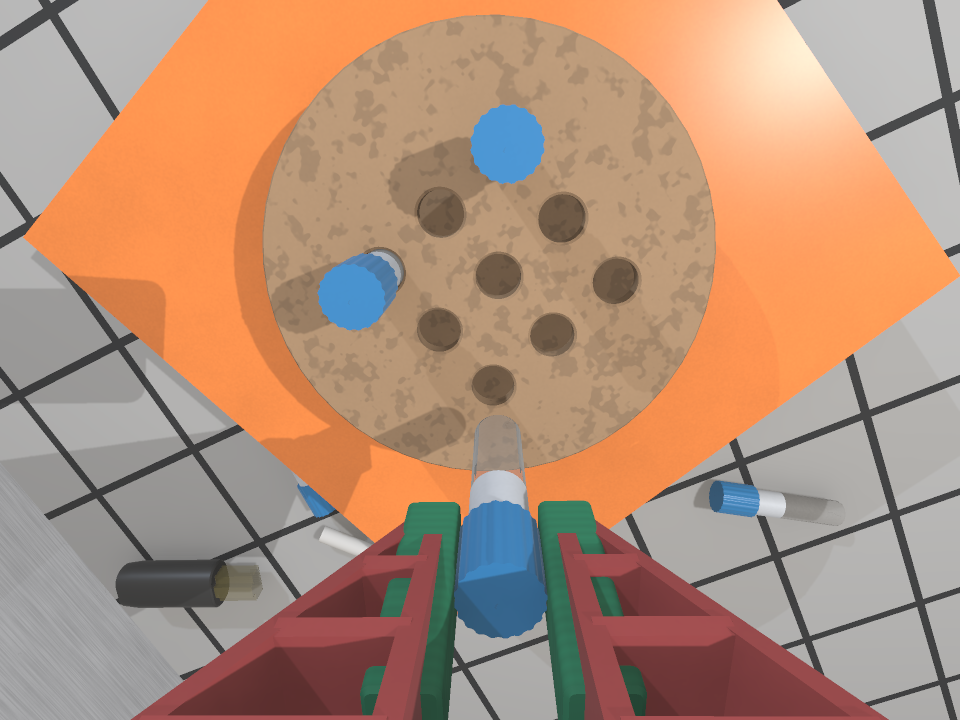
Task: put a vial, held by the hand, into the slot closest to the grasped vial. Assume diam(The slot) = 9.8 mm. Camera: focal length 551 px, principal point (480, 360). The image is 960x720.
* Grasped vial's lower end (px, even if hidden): (497, 433)
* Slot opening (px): (492, 386)
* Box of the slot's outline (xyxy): [471, 366, 514, 406]
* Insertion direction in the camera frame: [0.02, -0.32, 0.95]
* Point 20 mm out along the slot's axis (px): (492, 424)
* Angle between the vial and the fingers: 1°
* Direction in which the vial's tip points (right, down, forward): [0.02, -0.32, 0.95]
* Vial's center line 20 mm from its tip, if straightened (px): (498, 487)
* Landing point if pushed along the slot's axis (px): (497, 400)
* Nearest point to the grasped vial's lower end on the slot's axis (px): (492, 418)
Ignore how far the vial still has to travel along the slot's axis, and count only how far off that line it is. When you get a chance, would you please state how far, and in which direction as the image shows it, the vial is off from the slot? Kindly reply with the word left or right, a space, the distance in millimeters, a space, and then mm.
right 0.9 mm
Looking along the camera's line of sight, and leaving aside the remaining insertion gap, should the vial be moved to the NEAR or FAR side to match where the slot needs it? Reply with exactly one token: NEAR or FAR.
NEAR
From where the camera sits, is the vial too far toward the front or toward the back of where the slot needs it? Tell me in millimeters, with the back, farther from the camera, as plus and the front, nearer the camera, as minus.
+3.5 mm
